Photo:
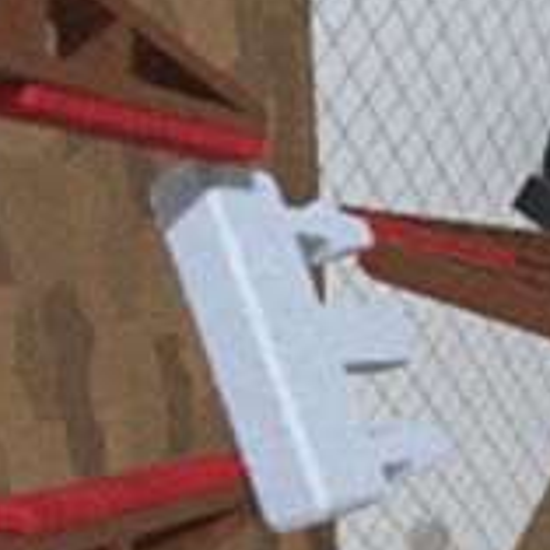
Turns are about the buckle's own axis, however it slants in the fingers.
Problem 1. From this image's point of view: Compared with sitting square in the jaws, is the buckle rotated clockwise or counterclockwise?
Counterclockwise

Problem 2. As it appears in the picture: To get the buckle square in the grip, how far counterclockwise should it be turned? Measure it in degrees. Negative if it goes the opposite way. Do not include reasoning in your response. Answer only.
-23
